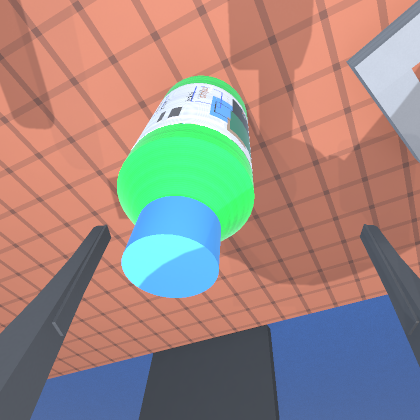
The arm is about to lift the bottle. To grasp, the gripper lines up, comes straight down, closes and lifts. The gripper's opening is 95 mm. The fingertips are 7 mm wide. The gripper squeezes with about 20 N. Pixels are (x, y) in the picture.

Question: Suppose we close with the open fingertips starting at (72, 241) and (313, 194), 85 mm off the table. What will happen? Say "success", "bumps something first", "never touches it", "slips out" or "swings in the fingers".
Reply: success
